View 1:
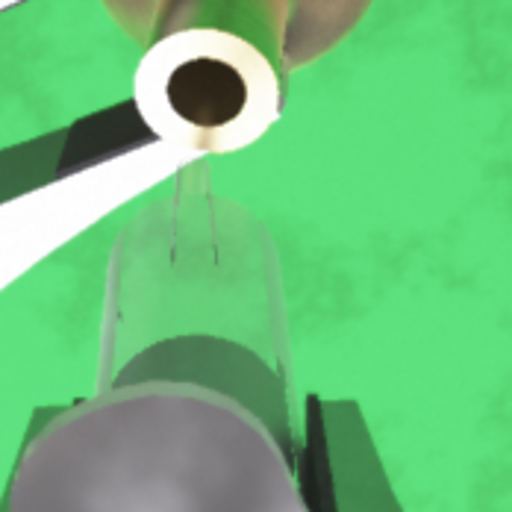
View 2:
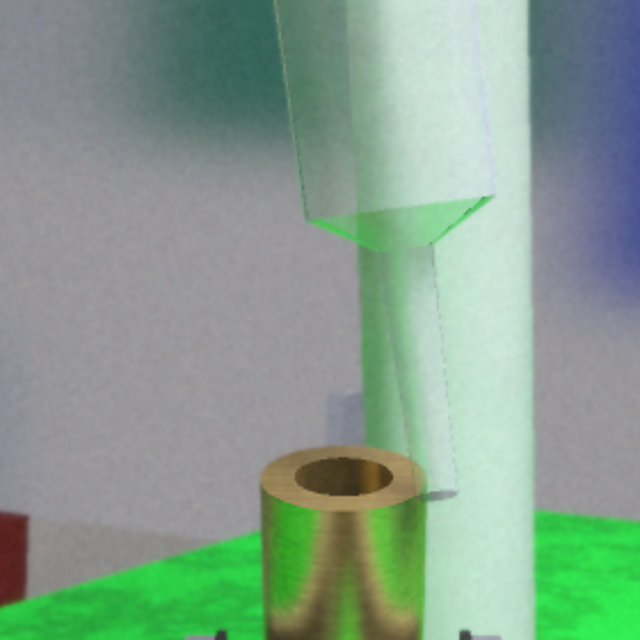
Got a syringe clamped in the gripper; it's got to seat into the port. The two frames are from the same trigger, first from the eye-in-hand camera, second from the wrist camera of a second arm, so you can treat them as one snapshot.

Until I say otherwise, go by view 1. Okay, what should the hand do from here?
Swing the syringe's tail end 4.3 deg left and 12.7 deg away from the camera, pivoting on its tip. Shift the syringe 8.8 mm toward the camera. Then guide it straight in.
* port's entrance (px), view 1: [206, 92]
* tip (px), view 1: [193, 170]
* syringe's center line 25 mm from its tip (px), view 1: [194, 287]
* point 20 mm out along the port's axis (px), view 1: [183, 217]
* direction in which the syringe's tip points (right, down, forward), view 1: [-0.03, -0.28, 0.96]
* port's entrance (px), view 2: [343, 476]
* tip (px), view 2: [437, 495]
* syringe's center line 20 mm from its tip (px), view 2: [403, 235]
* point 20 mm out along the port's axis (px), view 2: [343, 231]
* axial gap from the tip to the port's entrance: 0.5 mm
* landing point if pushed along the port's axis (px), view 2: [436, 502]
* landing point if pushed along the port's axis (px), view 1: [193, 167]
